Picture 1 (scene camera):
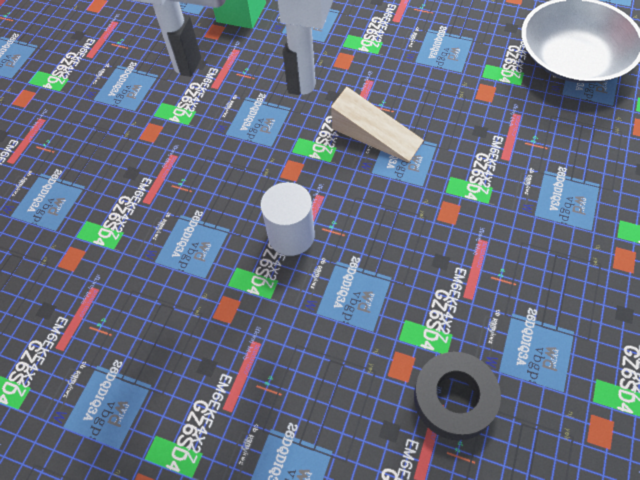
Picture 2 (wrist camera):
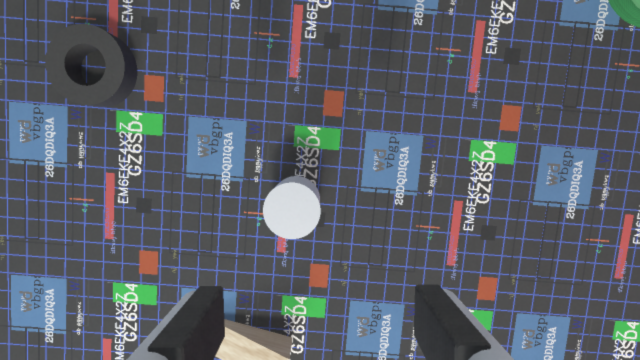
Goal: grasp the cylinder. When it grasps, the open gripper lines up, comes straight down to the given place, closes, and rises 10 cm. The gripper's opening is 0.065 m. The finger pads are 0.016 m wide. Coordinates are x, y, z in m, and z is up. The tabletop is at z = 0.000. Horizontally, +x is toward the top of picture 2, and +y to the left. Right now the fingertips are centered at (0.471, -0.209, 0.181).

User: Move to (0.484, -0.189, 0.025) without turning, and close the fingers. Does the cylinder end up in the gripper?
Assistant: Yes.

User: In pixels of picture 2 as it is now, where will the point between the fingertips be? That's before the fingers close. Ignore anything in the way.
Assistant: (294, 200)

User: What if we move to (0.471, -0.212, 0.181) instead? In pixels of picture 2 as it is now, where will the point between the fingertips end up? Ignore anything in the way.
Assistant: (327, 311)

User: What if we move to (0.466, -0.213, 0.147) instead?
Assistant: (327, 285)

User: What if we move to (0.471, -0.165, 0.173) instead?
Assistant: (200, 301)

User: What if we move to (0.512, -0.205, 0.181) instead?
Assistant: (306, 191)

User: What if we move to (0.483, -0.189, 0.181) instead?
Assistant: (258, 277)

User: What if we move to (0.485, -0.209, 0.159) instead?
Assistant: (319, 250)
